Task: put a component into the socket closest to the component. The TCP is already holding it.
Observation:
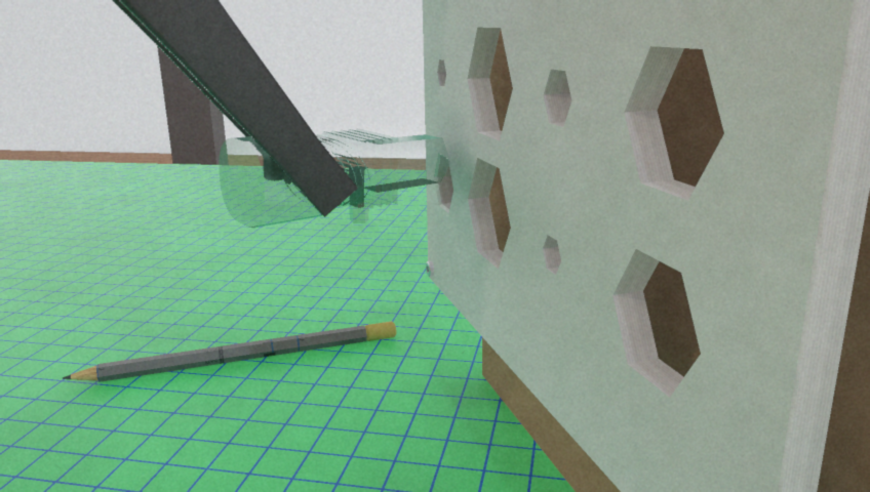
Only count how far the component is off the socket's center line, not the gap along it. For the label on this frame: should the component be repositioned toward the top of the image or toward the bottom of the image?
Bottom
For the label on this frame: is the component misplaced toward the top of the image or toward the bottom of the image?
Top
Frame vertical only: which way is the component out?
Toward the top
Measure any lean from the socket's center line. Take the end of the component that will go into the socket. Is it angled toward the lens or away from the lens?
Away from the lens
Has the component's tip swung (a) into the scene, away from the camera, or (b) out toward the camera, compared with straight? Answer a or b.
a
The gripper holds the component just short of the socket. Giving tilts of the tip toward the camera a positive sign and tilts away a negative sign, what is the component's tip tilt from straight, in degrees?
-23°
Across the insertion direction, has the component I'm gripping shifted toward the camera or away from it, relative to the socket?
It has shifted toward the camera.
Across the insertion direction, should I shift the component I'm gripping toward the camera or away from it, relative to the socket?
I should shift it away from the camera.
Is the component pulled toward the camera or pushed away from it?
pulled
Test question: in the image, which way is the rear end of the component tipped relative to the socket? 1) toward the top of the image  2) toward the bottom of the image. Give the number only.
2
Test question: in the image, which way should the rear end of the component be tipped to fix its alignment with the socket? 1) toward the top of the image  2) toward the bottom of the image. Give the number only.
1
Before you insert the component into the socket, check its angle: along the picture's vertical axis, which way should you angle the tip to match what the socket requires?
Down
